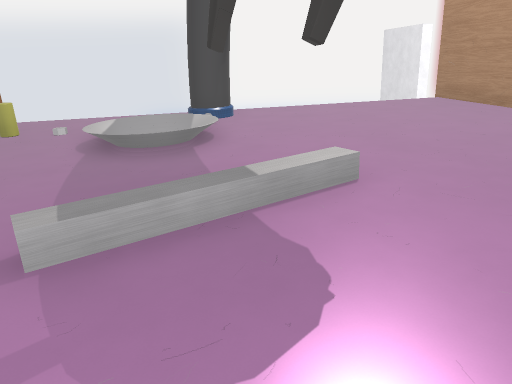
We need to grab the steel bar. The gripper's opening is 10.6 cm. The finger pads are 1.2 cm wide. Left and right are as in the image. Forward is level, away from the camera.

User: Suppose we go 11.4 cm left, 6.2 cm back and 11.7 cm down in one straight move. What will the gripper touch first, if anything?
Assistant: The table
